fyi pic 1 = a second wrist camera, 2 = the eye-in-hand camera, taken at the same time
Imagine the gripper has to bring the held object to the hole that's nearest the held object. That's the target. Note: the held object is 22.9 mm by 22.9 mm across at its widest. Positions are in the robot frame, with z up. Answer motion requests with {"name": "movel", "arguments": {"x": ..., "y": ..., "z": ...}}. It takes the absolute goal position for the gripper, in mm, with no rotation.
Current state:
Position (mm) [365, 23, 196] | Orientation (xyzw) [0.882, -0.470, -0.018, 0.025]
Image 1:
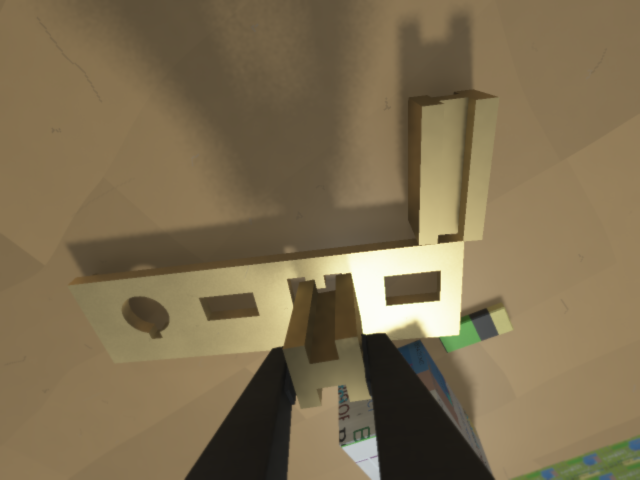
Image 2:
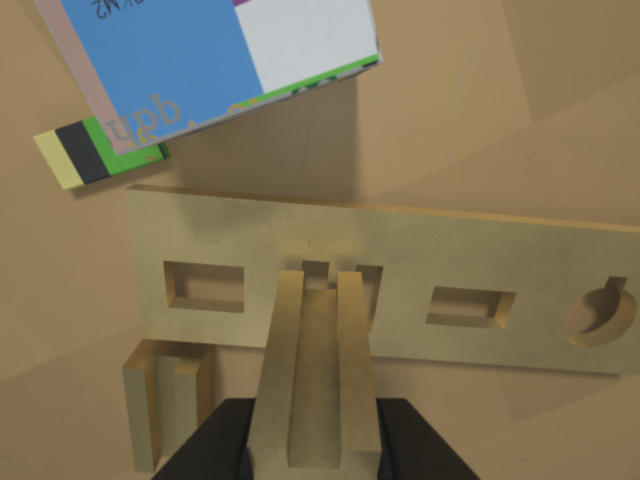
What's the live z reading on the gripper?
196
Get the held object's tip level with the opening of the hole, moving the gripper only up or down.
{"name": "movel", "arguments": {"x": 365, "y": 23, "z": 193}}
